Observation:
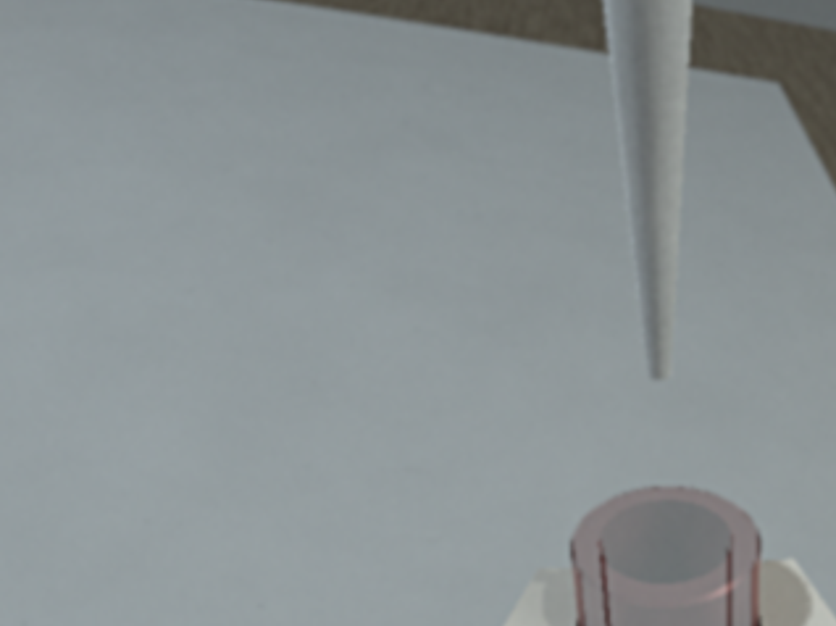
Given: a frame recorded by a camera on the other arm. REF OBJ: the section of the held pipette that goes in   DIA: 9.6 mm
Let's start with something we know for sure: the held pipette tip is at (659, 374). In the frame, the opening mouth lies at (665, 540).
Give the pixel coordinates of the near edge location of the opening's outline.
(666, 584)

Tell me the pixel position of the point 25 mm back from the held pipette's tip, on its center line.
(649, 76)

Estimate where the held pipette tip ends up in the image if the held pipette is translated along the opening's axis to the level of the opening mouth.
(665, 540)
